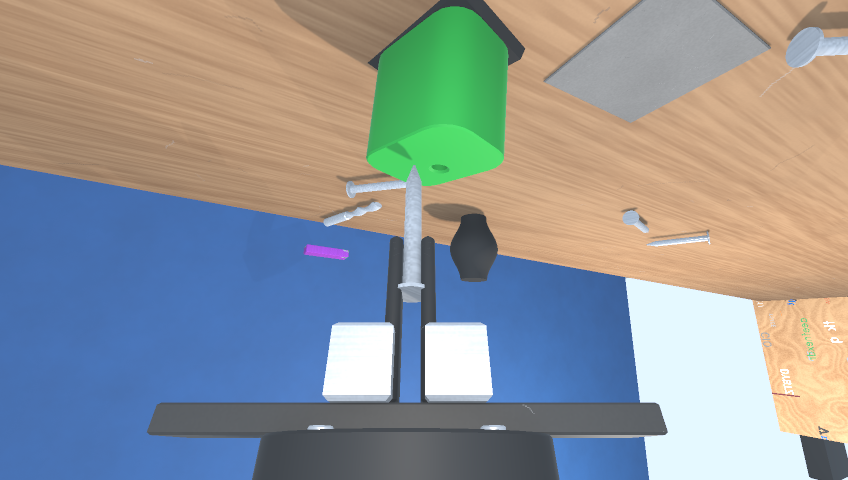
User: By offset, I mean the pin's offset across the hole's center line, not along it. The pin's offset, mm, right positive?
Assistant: -8.6 mm

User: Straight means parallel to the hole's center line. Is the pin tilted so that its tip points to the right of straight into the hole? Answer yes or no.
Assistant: no

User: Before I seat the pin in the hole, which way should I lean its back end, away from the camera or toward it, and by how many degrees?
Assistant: Away from the camera, by 19 degrees.

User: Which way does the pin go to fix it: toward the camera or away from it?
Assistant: Away from the camera, 4.5 mm.
